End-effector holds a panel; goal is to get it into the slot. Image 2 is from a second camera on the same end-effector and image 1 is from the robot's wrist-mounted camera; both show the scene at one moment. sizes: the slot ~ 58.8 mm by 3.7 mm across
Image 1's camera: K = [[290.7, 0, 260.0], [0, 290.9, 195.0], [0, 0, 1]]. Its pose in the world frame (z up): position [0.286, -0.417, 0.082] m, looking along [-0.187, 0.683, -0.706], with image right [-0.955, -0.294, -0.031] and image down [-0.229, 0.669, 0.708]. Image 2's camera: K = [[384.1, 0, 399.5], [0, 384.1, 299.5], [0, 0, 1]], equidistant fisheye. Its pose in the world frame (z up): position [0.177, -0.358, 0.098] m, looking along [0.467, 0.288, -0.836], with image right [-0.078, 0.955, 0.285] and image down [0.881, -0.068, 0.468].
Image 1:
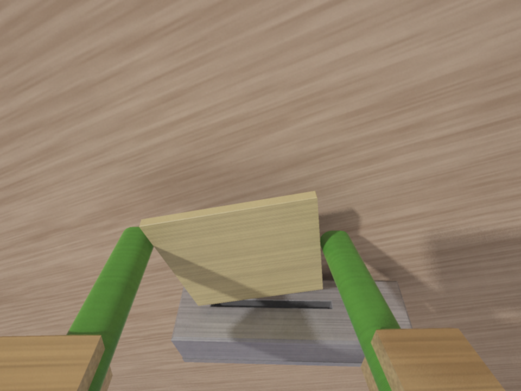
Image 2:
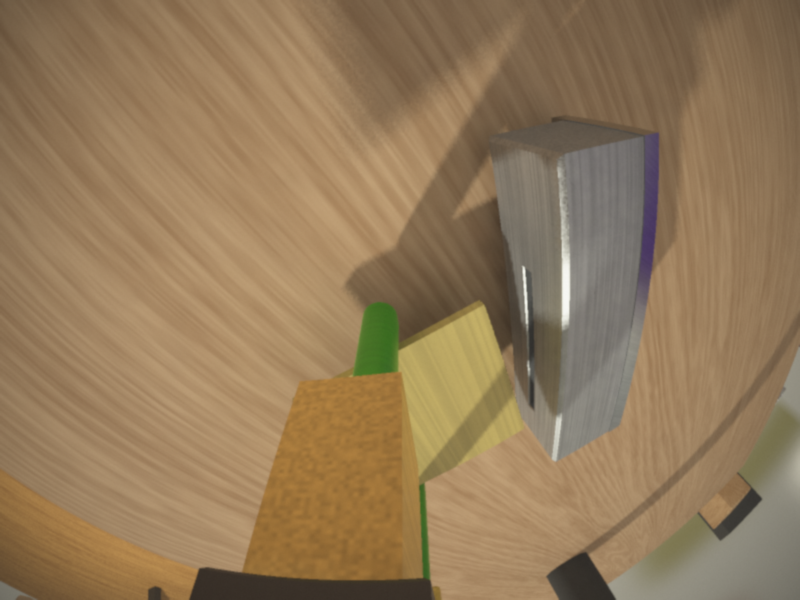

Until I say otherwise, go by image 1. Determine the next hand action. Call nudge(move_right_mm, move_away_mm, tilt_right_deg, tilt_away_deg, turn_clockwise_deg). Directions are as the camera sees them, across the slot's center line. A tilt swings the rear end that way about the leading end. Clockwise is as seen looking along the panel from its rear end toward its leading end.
nudge(5.4, -0.2, 9, 0, 5)
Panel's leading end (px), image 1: (259,294)
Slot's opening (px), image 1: (271,303)
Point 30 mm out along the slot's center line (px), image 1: (271,271)
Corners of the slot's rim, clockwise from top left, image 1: (211,299), (331,301), (332,308), (210,306)
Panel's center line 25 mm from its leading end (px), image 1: (248,266)
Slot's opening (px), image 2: (530,349)
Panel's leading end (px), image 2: (506,373)
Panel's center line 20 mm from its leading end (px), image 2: (452,403)
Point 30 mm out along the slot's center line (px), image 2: (445,387)
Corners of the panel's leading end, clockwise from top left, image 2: (479,299), (484,304), (524,428), (520,422)
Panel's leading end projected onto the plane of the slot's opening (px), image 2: (531,361)
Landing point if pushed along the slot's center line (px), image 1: (259,303)

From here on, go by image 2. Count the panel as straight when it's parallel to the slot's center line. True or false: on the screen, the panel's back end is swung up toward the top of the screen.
False

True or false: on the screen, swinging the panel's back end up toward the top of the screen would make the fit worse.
False
